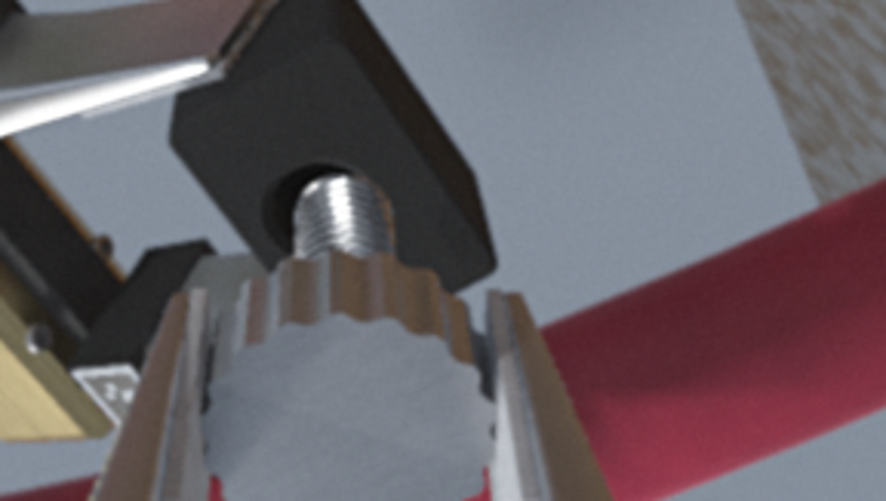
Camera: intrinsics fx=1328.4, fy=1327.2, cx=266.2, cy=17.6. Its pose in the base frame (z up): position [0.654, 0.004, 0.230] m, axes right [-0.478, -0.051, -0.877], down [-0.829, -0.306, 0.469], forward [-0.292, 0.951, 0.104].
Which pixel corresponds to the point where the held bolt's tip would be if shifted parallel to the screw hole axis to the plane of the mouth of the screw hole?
(341, 176)

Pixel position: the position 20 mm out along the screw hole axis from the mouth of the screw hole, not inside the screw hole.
(325, 304)

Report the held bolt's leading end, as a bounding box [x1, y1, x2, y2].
[297, 173, 390, 252]

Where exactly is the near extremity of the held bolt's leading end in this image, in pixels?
(341, 173)

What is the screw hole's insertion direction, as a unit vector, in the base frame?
[0.07, 0.99, -0.11]

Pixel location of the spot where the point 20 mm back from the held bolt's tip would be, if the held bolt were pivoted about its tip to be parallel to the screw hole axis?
(351, 313)

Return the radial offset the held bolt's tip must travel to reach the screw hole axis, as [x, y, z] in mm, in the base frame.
[-3.4, 0.7, 4.6]

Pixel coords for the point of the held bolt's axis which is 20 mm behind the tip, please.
(345, 313)

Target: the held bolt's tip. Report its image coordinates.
(344, 213)

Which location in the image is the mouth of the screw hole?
(321, 211)

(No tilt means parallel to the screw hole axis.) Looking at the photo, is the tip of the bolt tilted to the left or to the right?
To the right.

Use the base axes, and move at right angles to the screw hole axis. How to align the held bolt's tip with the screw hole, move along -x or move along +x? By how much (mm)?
3.4 mm -x

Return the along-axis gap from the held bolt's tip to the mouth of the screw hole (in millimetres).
8.8

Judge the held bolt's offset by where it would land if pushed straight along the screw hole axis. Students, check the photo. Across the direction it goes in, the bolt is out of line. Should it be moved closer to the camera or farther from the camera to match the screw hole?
Farther

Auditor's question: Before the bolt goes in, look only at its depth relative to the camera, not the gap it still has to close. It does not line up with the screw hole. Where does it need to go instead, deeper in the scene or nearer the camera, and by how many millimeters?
Deeper in the scene, 5.1 mm

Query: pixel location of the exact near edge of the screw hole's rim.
(318, 168)

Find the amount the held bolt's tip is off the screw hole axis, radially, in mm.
5.8
